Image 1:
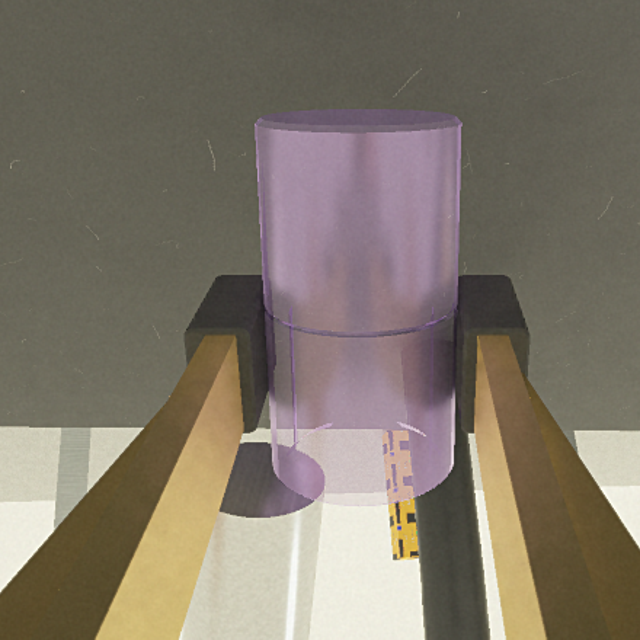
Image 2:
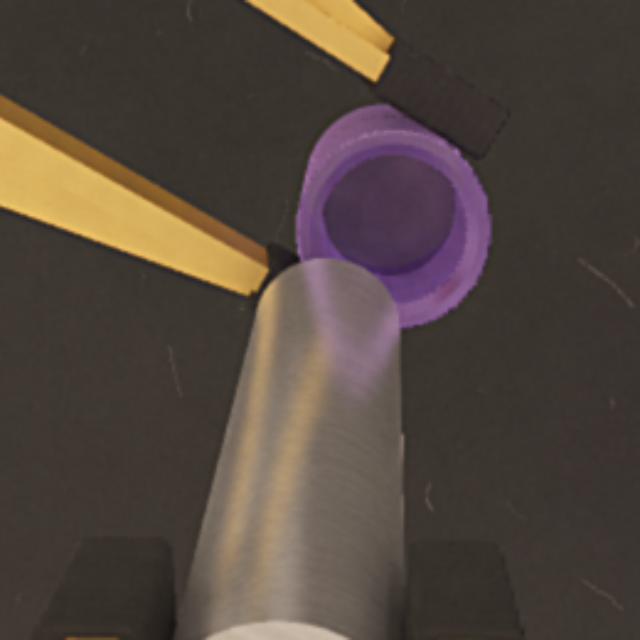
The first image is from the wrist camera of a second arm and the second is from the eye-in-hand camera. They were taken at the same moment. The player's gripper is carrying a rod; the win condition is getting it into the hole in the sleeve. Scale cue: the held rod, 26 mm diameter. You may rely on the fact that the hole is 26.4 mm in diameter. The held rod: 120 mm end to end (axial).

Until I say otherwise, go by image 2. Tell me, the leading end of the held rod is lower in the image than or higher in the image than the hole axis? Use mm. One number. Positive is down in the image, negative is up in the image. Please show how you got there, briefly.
Tip at [327, 329], hole at [394, 232]
Gap along the axis ≈ 3.1 mm
Pushed straight in, it lands at [327, 325]
Its miss has a component of 91.9 px down in the image
Scale that way ≈ 5.58 px/mm
Offset = 91.9 / 5.58 = 16.5 mm
So: 16.5
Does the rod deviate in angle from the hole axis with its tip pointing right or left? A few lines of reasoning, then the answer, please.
Tip at [327, 329]
50 mm back along its center line: [314, 444]
If it were straight, that would be at [323, 405]
The difference has a component of 10.3 px left
At about 6.8 px/mm, that's 10.3 / 6.8 = 1.5 mm
Its rear end leans asin(1.5 / 50) = 2° that way, so its tip points right
So: right
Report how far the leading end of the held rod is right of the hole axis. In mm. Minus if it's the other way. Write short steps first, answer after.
Tip at [327, 329], hole at [394, 232]
Gap along the axis ≈ 3.1 mm
Pushed straight in, it lands at [327, 325]
Its miss has a component of 66.9 px left
Scale that way ≈ 5.55 px/mm
Offset = 66.9 / 5.55 = 12.1 mm
So: -12.1
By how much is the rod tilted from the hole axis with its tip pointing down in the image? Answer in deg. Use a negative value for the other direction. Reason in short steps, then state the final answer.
Tip at [327, 329]
50 mm back along its center line: [314, 444]
If it were straight, that would be at [323, 405]
The difference has a component of 40.1 px down in the image
At about 6.55 px/mm, that's 40.1 / 6.55 = 6.1 mm
Its rear end leans asin(6.1 / 50) = 7° that way, so its tip points up in the image
So: -7
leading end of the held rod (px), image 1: [257, 477]
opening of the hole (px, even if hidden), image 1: [363, 457]
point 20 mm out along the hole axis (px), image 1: [365, 547]
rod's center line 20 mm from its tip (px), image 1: [251, 562]
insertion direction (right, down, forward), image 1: [0.00, -0.96, -0.29]
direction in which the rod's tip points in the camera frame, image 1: [0.12, -0.94, -0.33]
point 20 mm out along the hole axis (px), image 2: [398, 252]
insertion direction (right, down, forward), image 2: [-0.02, -0.38, 0.92]
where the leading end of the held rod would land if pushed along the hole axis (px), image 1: [257, 462]
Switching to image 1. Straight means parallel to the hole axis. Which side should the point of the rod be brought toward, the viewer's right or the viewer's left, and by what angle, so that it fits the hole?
The viewer's left, 7°
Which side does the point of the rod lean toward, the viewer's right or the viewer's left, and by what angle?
The viewer's right, 7°
